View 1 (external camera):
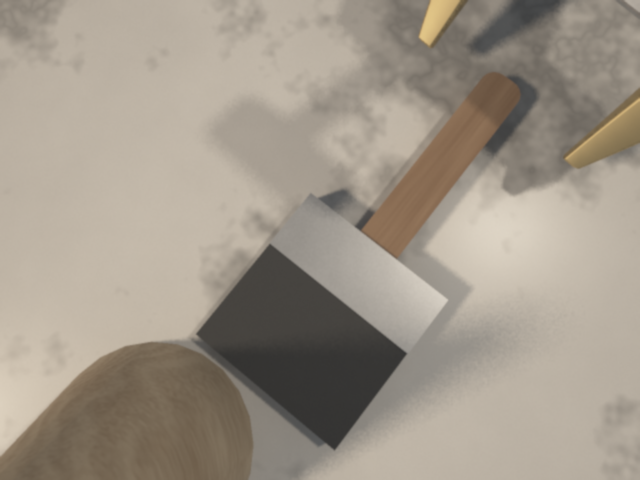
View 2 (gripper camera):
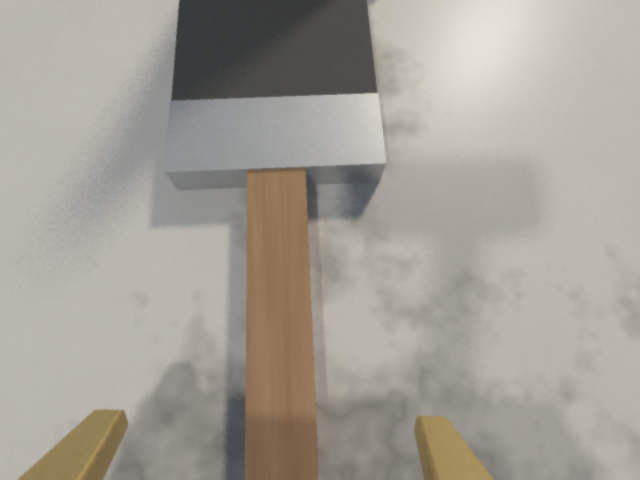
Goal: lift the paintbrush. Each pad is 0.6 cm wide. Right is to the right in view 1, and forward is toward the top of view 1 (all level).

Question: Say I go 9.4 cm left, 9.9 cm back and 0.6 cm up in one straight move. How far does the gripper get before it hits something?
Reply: All the way
